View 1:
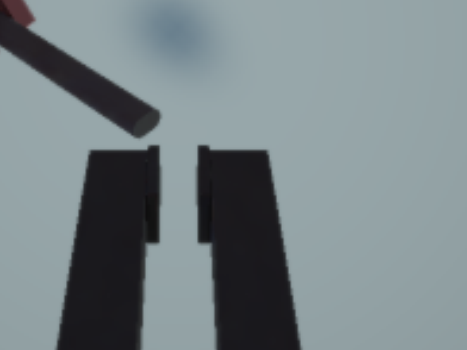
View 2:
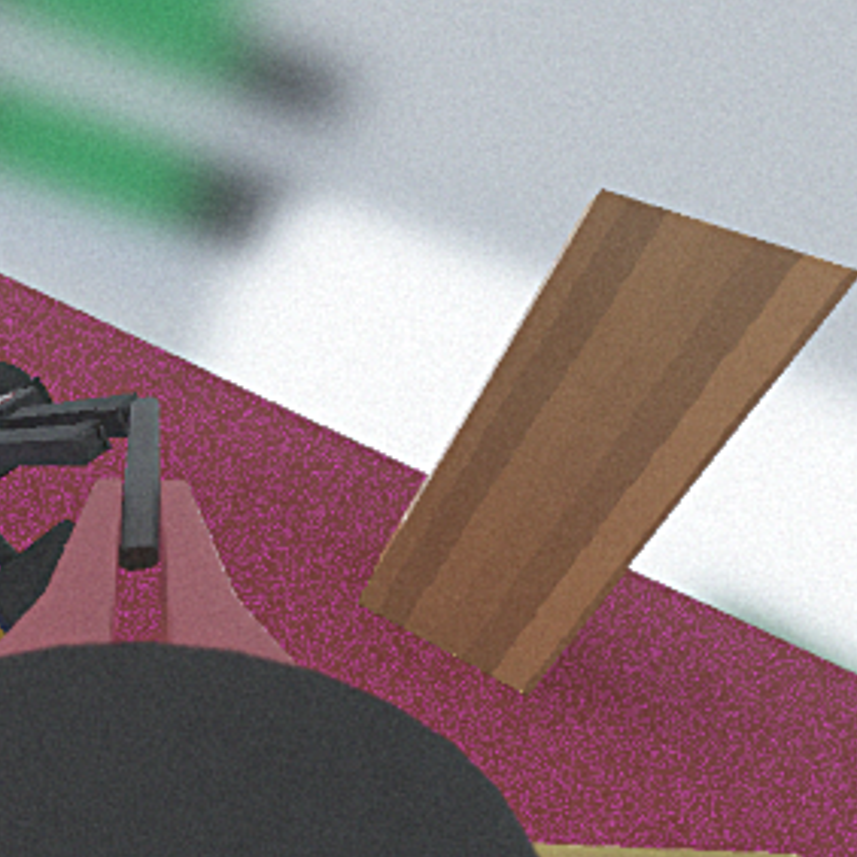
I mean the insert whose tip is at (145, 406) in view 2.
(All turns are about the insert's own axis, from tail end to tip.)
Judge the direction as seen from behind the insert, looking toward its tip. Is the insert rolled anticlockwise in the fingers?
yes

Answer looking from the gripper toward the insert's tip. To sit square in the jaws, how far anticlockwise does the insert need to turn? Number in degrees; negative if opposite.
-13

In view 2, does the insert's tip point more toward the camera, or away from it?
away
